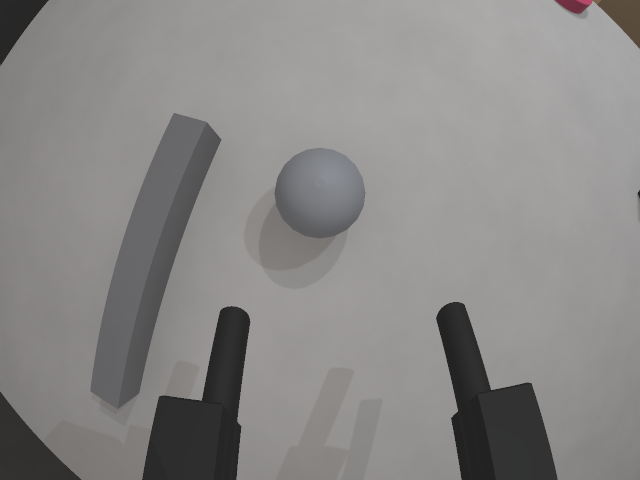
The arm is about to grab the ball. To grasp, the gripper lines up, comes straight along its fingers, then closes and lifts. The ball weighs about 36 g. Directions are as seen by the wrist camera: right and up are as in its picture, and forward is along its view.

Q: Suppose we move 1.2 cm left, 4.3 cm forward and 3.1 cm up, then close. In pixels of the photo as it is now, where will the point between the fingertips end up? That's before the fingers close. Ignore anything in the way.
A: [315, 239]

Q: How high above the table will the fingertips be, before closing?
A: 2.7 cm

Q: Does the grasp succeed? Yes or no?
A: No
